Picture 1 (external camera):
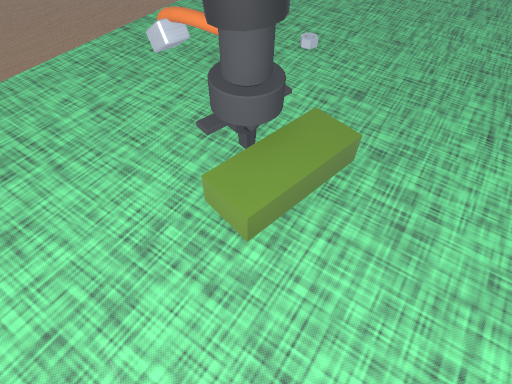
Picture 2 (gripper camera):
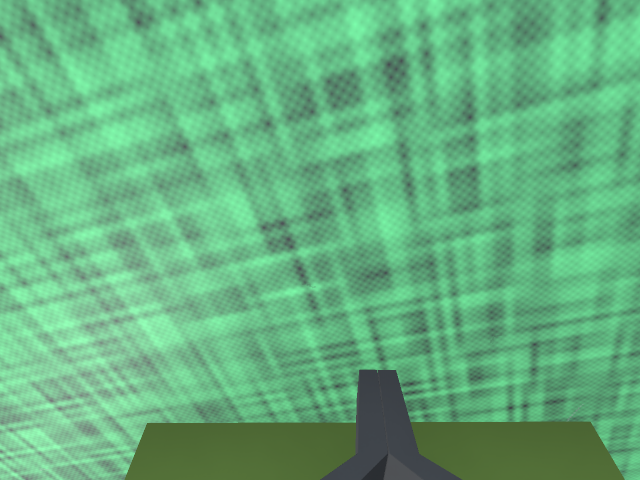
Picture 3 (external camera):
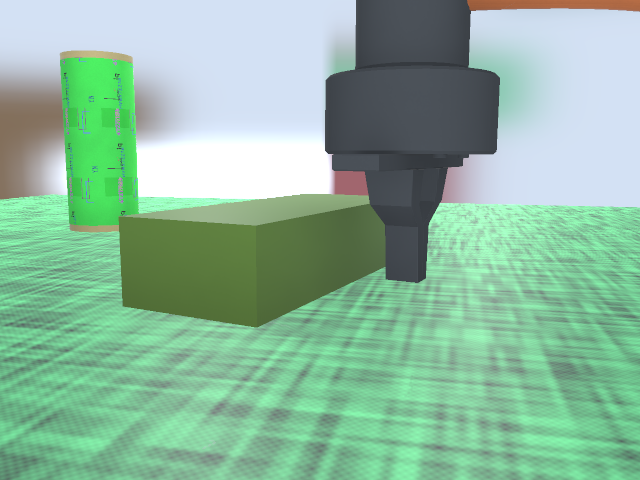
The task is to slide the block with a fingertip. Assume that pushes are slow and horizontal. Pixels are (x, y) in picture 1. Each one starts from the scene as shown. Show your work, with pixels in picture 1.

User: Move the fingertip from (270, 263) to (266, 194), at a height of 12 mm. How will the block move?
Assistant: Center of mass: (285, 167)
Looking along the push, its line passes 20 mm left of the center of mass.
Pushing on the left turns it clockwise.
Answer: It slides, and turns clockwise by about 15° (seen from above).

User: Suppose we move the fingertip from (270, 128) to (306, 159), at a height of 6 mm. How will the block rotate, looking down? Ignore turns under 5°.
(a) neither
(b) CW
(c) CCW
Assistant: Center of mass: (285, 167)
Looking along the push, its line passes 34 mm left of the center of mass.
Pushing on the left turns it clockwise.
Answer: b

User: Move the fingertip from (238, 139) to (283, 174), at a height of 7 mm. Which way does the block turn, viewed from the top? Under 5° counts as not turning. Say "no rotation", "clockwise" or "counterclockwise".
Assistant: Center of mass: (285, 167)
Looking along the push, its line passes 1 mm right of the center of mass.
That leaves almost no lever to turn it.
Answer: no rotation

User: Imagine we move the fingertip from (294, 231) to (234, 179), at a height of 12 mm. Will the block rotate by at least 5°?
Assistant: Center of mass: (285, 167)
Looking along the push, its line passes 45 mm left of the center of mass.
Pushing on the left turns it clockwise.
Answer: Yes
